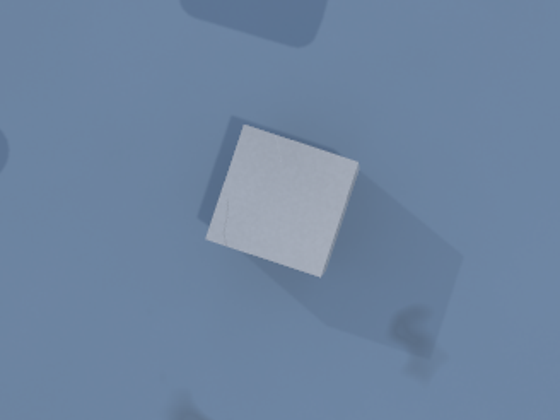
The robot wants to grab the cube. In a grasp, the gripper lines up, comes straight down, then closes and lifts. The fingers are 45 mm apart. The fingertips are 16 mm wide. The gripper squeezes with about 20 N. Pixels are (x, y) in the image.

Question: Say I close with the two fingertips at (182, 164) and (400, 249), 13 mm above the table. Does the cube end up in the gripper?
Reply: Yes
